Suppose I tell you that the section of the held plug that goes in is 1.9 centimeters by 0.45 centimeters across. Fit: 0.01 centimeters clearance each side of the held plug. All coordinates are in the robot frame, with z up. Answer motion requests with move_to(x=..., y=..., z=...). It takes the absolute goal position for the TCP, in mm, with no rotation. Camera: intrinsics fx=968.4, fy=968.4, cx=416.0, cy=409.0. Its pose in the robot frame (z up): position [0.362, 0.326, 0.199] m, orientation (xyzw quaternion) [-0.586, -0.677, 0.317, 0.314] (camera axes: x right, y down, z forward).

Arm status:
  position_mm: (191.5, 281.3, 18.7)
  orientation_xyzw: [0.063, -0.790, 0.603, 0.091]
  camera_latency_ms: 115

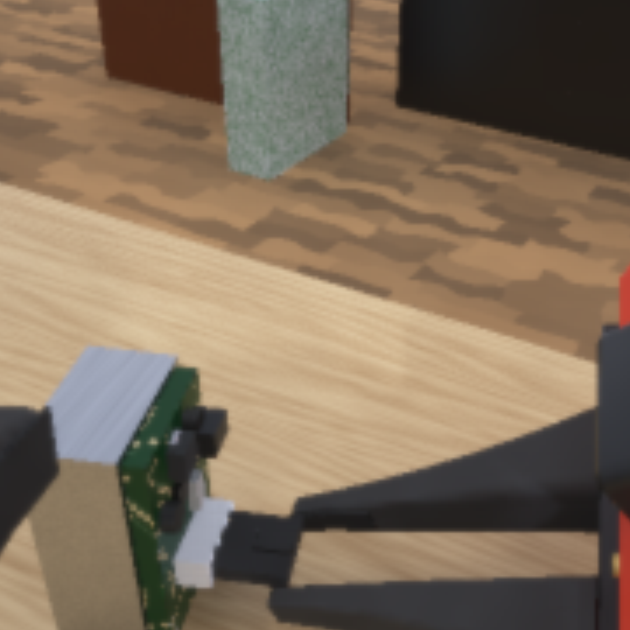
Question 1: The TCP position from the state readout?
(191.5, 281.3, 18.7)
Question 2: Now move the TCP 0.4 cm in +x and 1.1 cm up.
move_to(x=195.5, y=281.3, z=29.7)
